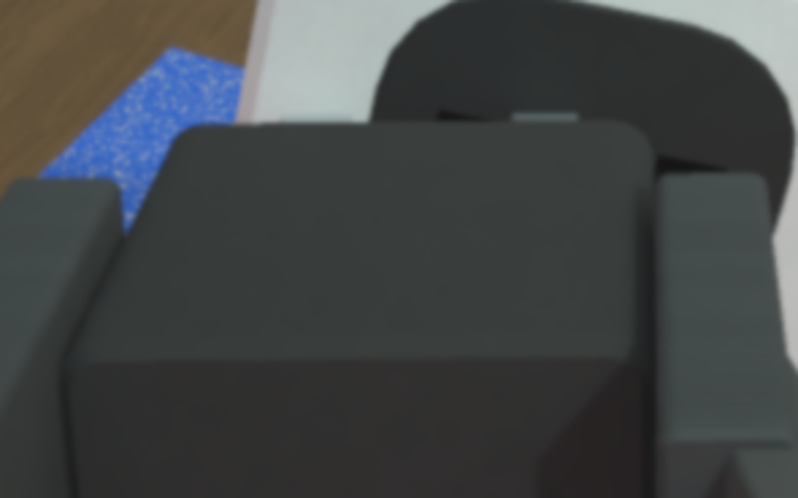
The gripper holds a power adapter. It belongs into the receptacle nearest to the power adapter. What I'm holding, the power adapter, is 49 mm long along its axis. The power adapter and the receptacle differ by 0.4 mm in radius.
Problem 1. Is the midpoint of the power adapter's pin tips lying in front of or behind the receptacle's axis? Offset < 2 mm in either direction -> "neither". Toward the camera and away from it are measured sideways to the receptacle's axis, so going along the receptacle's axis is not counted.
neither
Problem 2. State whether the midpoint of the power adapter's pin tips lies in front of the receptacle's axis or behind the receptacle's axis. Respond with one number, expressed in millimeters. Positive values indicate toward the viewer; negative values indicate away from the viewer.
+1.4
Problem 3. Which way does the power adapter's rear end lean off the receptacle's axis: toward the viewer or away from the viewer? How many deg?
0°
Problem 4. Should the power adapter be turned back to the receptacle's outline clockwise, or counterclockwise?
clockwise
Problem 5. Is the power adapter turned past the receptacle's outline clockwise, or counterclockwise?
counterclockwise
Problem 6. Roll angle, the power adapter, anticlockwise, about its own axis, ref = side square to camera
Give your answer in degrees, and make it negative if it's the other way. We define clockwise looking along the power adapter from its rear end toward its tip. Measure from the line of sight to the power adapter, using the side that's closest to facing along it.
+13
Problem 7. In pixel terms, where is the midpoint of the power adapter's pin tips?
[433, 130]
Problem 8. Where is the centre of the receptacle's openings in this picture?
[578, 160]
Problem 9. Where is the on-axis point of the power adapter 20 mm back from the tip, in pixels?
[408, 243]
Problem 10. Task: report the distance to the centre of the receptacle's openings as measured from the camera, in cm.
18.5 cm
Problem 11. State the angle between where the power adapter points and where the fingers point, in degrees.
0
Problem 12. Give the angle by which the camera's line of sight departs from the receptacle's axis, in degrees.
30
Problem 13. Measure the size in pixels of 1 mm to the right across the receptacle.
10.1
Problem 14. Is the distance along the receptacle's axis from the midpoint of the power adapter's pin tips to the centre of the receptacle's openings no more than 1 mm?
yes
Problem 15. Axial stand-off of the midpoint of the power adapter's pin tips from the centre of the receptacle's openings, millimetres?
0.2 mm
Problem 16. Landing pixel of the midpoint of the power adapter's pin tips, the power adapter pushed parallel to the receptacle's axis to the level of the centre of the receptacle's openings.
[433, 129]
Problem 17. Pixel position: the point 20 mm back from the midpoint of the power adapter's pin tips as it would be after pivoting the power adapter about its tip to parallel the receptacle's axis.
[408, 243]
